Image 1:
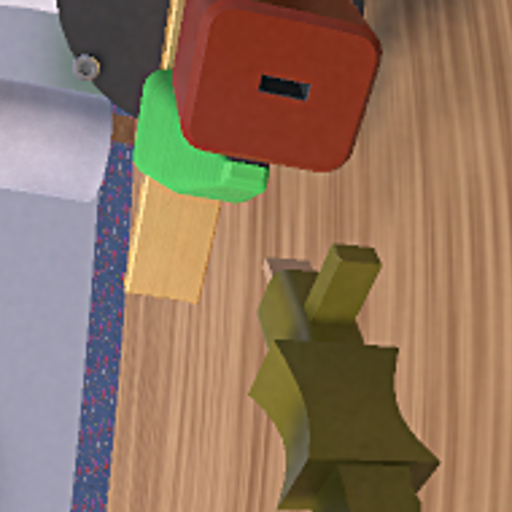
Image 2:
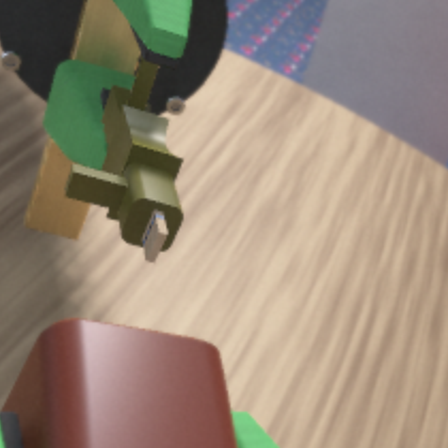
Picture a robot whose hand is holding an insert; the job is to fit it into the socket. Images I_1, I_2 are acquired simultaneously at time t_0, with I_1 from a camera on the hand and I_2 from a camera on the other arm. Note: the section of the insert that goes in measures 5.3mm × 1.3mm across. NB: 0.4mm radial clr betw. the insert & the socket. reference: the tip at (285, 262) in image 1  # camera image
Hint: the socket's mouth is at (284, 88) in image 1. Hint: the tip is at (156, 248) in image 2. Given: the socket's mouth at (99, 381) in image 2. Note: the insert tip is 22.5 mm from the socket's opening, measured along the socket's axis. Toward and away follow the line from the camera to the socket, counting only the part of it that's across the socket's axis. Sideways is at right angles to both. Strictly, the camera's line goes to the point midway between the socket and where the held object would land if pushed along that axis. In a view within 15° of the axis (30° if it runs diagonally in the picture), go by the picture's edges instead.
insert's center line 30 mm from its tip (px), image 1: (363, 500)
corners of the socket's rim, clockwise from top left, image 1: (262, 75), (309, 85), (305, 100), (259, 90)
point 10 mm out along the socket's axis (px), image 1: (299, 125)
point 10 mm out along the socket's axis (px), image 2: (92, 312)
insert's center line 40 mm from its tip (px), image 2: (126, 117)
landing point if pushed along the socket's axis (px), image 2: (184, 389)
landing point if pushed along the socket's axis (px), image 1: (258, 160)
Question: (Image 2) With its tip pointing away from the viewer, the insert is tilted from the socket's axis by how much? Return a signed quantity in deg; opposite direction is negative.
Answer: -11
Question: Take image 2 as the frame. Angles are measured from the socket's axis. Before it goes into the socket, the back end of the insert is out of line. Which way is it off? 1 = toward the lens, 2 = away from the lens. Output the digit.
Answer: 2
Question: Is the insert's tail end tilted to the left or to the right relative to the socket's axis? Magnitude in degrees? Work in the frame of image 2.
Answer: right, 2°
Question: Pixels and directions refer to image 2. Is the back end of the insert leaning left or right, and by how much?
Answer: Right, 2°
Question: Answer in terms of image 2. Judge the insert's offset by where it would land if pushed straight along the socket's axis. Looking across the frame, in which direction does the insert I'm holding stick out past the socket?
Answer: To the right.
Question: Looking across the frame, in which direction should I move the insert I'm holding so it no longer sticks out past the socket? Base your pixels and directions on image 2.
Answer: To the left.
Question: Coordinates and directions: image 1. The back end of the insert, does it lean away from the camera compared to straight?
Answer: Yes
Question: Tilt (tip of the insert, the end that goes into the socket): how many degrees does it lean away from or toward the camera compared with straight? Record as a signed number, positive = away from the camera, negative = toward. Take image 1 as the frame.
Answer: -10°
